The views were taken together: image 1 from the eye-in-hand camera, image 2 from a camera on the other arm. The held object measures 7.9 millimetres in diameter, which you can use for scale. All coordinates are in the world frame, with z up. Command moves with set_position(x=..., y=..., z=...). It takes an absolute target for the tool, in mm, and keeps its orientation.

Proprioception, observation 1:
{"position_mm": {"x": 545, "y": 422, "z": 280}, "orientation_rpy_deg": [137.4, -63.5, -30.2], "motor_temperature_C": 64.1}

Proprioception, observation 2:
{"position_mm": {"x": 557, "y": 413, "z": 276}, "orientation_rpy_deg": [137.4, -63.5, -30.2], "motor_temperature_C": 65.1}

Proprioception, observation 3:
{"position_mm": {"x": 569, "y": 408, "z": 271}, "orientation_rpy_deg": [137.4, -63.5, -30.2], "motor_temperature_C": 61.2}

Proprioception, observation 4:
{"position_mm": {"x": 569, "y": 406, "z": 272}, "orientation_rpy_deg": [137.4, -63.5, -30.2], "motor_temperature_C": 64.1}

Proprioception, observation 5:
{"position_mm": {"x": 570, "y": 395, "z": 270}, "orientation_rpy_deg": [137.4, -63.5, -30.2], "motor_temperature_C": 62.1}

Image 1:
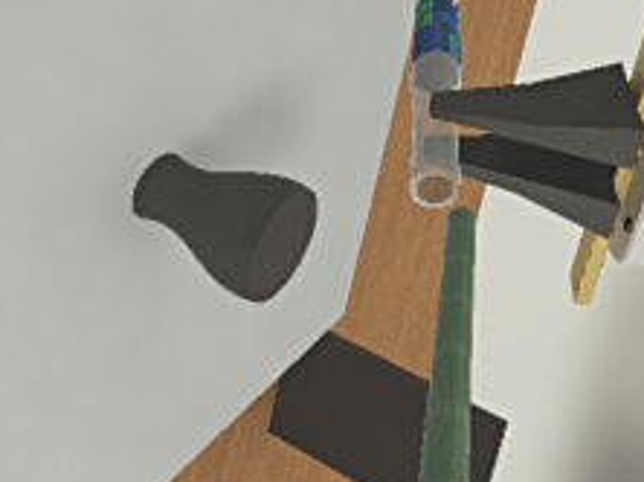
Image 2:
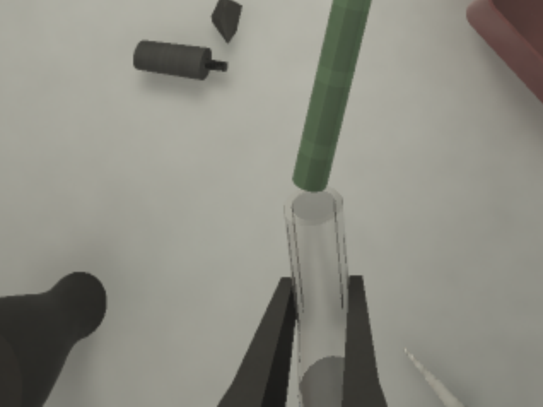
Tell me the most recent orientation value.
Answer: [137.4, -63.5, -30.2]
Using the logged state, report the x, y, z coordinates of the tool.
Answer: {"x": 570, "y": 395, "z": 270}
